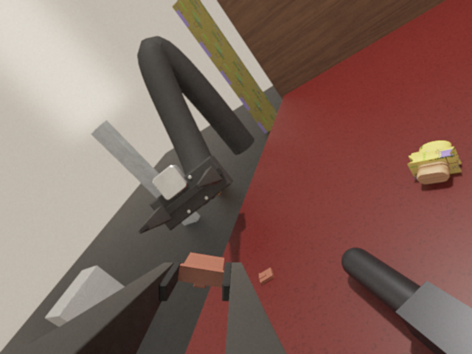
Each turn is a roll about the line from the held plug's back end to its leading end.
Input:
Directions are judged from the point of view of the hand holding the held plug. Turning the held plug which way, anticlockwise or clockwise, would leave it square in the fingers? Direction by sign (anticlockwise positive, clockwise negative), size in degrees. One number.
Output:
9
